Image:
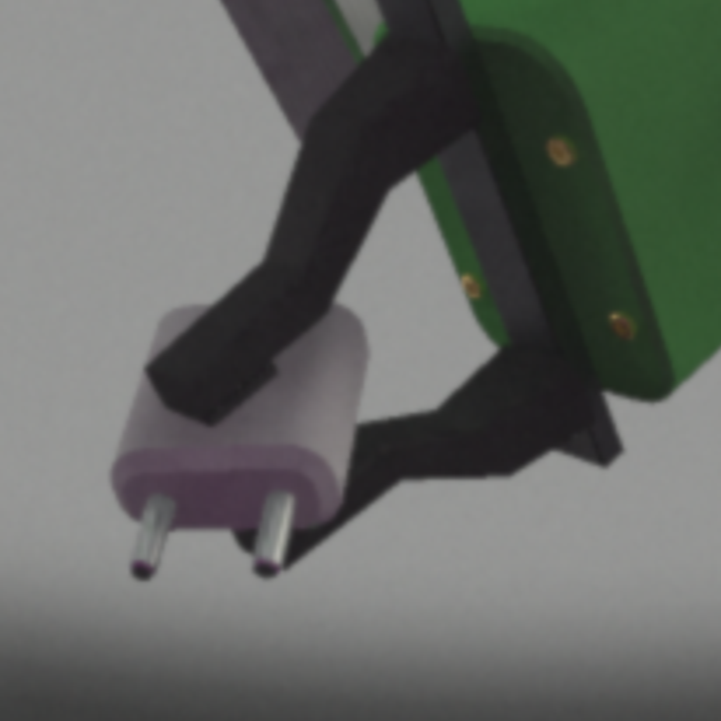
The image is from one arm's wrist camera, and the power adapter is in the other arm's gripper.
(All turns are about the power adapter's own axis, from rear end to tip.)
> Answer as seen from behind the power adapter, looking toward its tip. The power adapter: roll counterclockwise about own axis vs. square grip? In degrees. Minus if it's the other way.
+13

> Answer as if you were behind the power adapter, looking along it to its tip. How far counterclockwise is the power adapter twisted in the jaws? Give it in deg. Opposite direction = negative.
+13

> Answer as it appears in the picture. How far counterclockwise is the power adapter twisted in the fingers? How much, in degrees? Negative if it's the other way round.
-13

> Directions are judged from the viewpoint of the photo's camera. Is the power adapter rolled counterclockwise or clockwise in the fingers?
Clockwise
